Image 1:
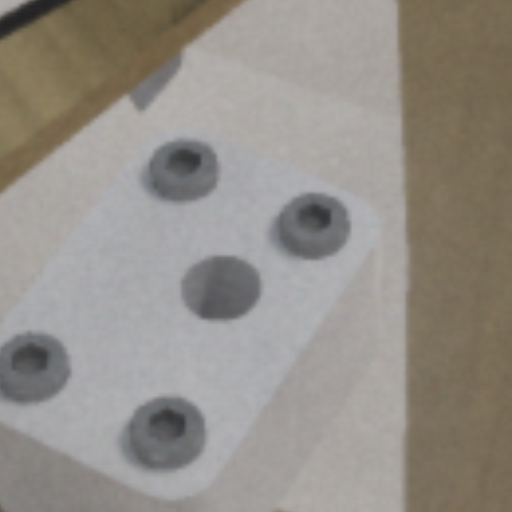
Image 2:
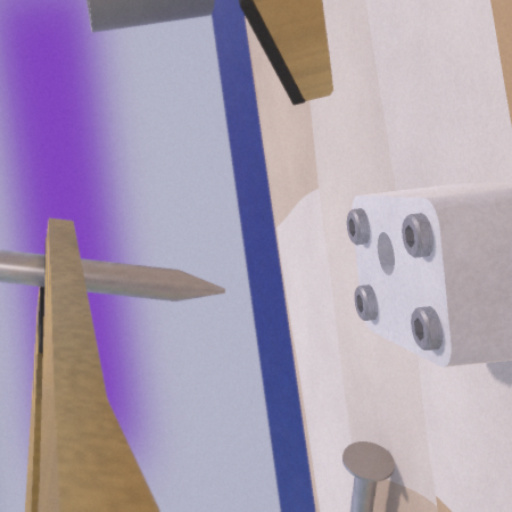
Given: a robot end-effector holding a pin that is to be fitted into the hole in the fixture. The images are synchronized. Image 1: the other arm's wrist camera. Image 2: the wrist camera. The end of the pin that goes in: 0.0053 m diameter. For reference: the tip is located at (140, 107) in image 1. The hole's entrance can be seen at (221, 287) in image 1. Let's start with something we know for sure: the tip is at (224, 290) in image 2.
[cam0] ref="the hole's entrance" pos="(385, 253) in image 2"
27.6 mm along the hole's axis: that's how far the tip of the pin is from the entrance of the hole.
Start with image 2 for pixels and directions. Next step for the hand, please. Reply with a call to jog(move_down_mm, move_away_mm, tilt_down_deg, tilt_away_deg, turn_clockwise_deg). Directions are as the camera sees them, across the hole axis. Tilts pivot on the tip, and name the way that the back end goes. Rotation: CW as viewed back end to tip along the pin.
jog(-3.1, 4.2, 13, 8, 0)
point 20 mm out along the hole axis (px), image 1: (206, 142)
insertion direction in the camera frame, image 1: [0.04, 0.64, 0.77]
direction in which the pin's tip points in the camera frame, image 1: [-0.11, 0.46, 0.88]
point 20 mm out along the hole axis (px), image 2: (263, 267)
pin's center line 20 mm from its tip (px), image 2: (104, 277)
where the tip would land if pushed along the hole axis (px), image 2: (398, 271)
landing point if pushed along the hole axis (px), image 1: (169, 314)
